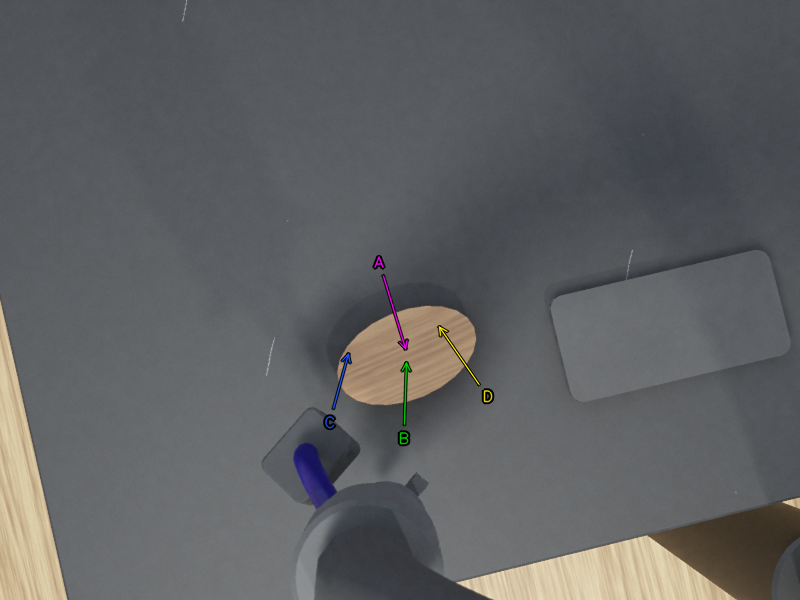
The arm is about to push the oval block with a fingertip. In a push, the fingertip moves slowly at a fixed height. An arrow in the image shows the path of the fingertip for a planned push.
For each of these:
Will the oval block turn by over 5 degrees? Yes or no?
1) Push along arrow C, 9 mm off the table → Yes
